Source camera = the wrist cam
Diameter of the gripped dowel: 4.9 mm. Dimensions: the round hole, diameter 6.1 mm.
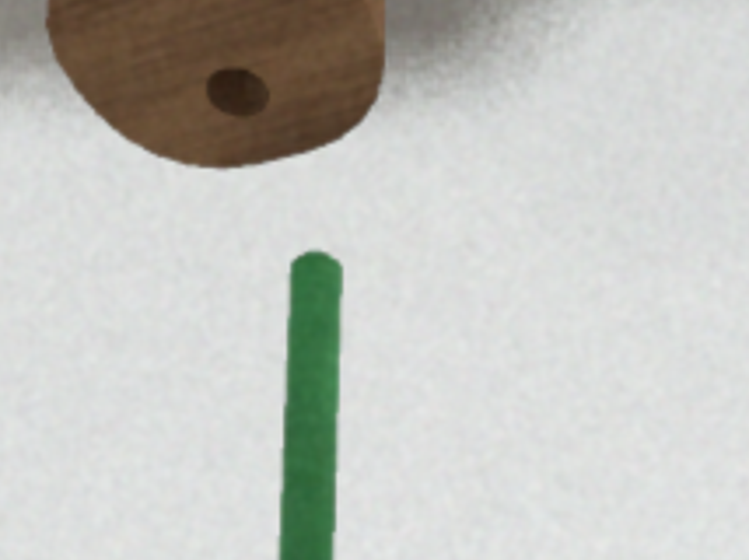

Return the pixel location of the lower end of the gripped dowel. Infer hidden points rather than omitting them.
(316, 261)
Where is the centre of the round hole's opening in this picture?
(237, 93)
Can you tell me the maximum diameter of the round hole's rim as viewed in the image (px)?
65 px
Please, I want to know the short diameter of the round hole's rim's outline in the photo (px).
48 px
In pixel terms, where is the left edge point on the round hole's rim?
(205, 89)
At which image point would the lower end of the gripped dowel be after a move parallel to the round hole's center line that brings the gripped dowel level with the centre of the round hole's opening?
(321, 86)
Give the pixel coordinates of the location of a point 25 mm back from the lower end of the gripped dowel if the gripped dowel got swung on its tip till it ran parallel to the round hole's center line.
(309, 524)
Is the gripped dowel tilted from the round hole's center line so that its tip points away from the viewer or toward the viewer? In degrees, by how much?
0 deg
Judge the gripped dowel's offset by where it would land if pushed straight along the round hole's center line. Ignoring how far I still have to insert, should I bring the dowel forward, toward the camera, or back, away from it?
I should bring it back.
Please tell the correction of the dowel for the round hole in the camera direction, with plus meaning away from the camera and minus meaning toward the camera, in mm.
+2.0 mm
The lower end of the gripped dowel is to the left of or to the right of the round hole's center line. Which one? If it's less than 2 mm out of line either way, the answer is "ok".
Right
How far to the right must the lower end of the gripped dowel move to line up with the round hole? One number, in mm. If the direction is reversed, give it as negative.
-7.9
